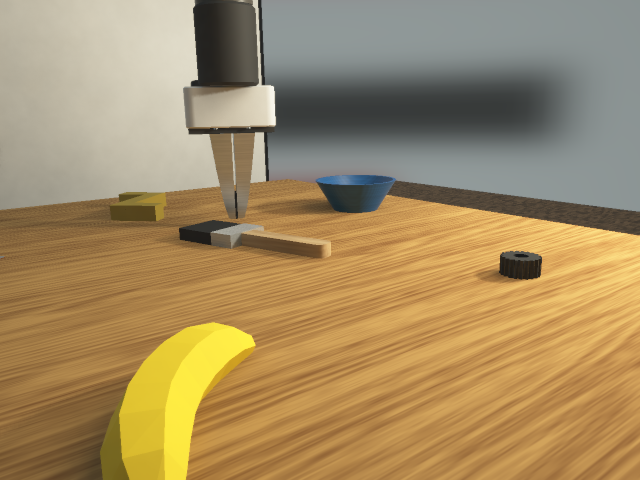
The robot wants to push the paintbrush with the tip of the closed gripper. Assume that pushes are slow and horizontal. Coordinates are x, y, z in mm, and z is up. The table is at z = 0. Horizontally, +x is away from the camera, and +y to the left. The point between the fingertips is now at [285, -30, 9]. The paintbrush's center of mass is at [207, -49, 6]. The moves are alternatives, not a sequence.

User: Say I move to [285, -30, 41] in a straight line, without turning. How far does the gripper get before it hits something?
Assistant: All the way

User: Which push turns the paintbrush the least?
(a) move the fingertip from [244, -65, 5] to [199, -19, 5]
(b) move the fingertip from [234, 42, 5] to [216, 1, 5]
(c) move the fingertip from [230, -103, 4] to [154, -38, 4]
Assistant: (b)

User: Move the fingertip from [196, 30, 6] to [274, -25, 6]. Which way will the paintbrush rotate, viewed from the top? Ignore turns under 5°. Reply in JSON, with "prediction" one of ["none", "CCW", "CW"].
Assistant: {"prediction": "CW"}

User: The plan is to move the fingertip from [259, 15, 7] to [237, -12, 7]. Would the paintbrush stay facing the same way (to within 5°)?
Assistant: Yes.

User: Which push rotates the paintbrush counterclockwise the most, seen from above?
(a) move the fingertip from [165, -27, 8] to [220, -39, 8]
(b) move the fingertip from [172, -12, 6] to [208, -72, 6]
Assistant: (b)
